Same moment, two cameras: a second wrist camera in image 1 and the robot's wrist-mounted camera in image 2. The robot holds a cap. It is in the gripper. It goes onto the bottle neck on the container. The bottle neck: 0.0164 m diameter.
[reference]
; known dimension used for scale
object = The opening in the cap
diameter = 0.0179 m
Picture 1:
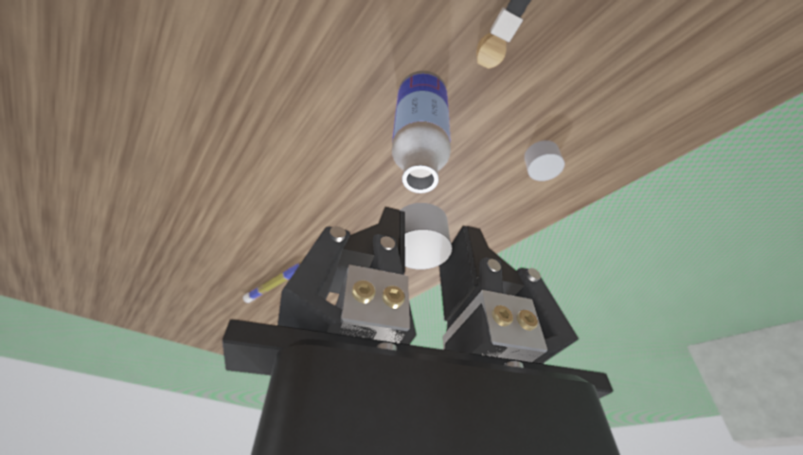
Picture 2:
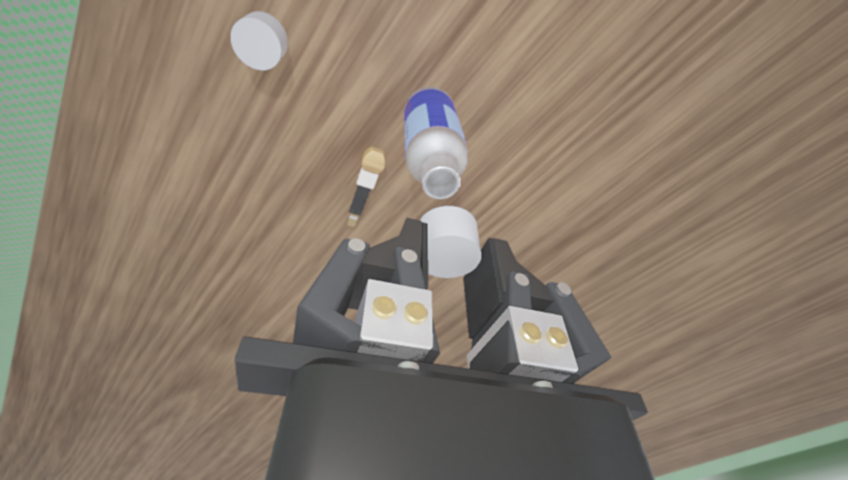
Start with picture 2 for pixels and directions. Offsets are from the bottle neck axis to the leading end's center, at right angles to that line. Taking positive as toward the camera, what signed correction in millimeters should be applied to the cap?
+1.7 mm
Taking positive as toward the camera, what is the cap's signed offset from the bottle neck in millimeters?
-1.7 mm
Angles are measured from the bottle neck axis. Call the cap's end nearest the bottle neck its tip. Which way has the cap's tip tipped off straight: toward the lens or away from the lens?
Toward the lens, by 3°.
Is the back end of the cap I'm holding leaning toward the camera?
No.
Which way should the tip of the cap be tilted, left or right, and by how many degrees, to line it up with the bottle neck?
Left, 4 degrees
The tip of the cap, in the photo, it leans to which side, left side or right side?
right
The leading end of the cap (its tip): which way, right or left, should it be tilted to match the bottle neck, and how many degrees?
Left, 4°
